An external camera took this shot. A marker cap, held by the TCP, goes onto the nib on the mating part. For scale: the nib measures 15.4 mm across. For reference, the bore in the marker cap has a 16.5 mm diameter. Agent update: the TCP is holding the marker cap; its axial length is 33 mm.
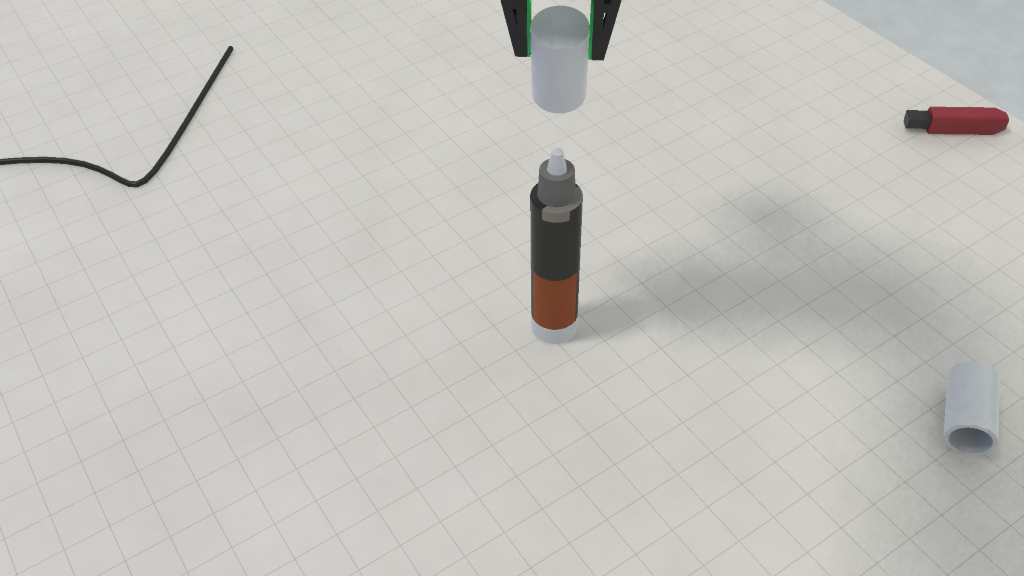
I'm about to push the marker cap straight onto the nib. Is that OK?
Not yet. Swing the marker cap's upper end 12° away from the camera, pivoting on its lower end. Shift the marker cap 3.6 mm toward the camera. Then guide it straight on.
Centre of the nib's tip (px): (557, 151)
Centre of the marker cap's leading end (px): (559, 92)
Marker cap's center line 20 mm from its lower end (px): (559, 54)
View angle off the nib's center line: 50°
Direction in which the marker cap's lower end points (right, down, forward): [0.03, 0.50, 0.86]
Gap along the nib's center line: 25.1 mm
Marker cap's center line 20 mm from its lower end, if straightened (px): (560, 46)
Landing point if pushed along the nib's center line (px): (558, 145)
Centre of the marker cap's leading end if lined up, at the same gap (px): (558, 98)
